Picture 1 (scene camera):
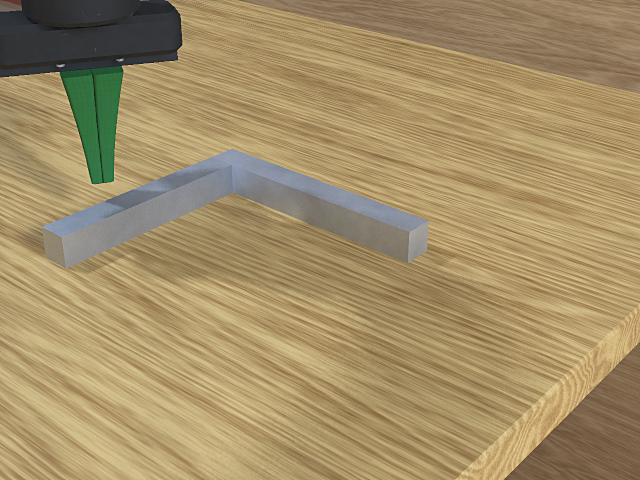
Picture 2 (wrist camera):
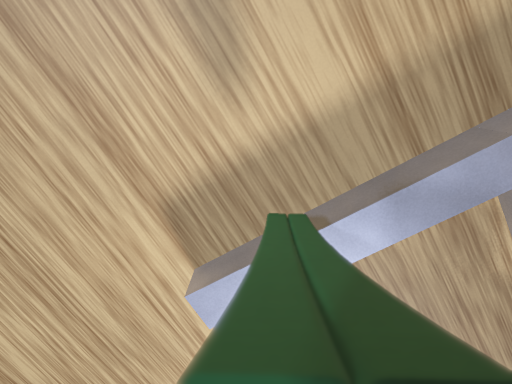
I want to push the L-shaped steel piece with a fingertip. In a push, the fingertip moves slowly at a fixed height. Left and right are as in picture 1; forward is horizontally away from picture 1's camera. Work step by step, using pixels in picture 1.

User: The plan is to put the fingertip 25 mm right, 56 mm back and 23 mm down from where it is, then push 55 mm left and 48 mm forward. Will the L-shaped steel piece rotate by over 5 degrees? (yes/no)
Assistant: Center of mass: [237, 204]
Path: [128, 252] to [55, 216]
Looking along the push, its line passes 86 mm left of the center of mass.
Pushing on the left turns it clockwise.
Answer: yes
